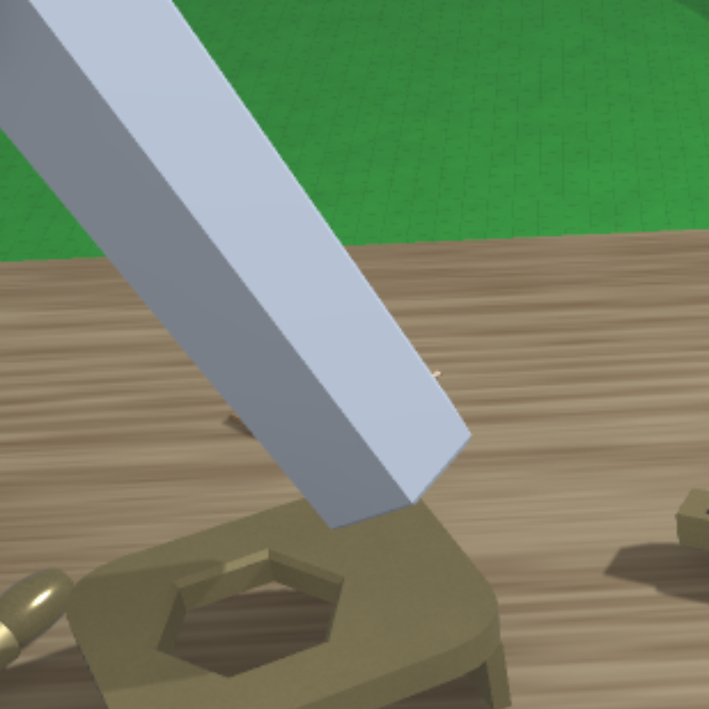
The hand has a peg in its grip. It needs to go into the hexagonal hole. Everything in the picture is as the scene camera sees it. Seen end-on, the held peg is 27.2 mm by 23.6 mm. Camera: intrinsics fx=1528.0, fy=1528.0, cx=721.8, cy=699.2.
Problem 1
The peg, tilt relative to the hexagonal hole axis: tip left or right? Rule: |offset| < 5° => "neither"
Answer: Right
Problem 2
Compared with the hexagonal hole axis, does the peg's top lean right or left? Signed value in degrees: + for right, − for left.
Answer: -23.6
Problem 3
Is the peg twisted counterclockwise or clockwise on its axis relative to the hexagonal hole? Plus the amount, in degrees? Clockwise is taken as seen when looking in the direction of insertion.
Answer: Counterclockwise, 22.3°
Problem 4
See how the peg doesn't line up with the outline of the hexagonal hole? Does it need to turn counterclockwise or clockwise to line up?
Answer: clockwise
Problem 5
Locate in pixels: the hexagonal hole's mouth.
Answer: [248, 610]
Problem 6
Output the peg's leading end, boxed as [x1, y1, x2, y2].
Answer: [328, 412, 464, 525]
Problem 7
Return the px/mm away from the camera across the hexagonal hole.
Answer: 4.1
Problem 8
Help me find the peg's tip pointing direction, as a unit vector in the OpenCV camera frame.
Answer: [0.42, 0.63, 0.65]
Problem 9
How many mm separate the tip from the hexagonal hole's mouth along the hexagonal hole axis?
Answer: 19.8 mm
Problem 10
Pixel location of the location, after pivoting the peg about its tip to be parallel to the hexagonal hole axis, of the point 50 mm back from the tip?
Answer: [331, 121]
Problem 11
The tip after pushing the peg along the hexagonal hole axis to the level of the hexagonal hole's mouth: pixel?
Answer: [415, 576]
